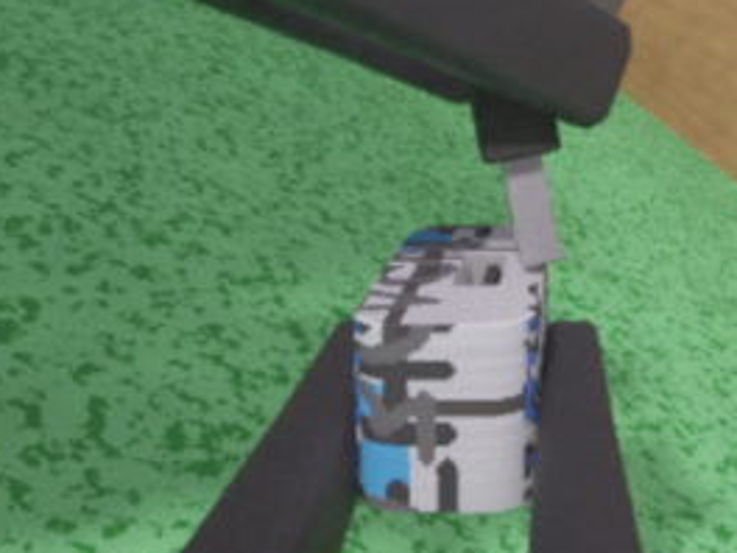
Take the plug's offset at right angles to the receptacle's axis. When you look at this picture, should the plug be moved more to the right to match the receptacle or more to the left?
left

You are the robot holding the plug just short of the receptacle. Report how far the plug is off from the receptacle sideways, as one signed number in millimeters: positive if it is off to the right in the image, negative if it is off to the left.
+6 mm

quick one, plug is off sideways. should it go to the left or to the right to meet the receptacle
to the left

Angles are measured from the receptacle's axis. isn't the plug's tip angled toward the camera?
yes

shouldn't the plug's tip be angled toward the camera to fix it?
no

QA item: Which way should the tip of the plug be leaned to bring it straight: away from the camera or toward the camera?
The tip should be leaned 4° away from the camera.

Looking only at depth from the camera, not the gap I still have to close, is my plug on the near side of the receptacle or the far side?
It's on the far side.

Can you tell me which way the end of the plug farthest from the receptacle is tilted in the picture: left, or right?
Left
